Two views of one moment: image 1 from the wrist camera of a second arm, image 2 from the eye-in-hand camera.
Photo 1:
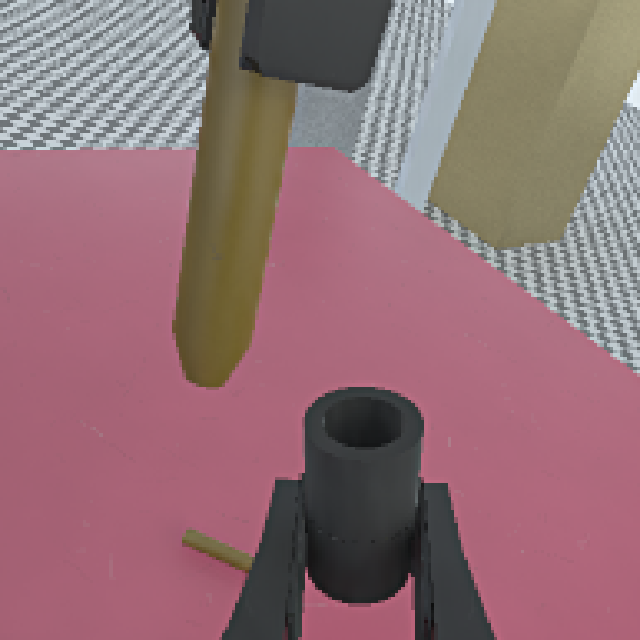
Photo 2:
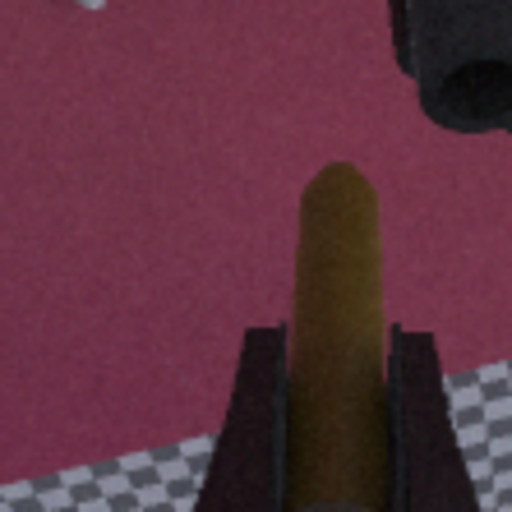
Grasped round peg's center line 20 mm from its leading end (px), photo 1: [232, 211]
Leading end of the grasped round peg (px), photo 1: [205, 378]
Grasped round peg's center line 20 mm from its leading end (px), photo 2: [338, 287]
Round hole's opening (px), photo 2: [482, 90]
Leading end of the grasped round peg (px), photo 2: [340, 178]
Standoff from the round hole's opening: 1 mm
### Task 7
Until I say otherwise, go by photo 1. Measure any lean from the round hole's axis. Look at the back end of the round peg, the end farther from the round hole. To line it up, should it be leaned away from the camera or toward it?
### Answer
Toward it
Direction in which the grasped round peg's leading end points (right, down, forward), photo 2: [0.00, -0.66, 0.75]
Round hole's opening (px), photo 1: [364, 421]
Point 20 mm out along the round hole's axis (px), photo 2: [506, 238]
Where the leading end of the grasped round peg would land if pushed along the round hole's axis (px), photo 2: [339, 173]
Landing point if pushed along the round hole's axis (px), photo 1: [206, 384]
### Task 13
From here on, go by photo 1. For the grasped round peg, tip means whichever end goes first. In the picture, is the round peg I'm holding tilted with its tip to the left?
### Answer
Yes
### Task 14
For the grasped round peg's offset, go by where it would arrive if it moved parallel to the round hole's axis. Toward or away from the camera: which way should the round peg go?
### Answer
Toward the camera
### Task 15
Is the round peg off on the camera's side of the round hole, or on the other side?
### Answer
the other side
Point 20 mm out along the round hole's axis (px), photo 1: [369, 261]
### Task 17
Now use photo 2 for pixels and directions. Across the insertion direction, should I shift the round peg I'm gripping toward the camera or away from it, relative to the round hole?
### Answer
I should shift it toward the camera.
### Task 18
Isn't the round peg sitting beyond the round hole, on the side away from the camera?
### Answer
Yes
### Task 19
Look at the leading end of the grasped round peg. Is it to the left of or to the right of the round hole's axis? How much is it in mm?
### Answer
17 mm left
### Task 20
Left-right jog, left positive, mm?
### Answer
-17 mm
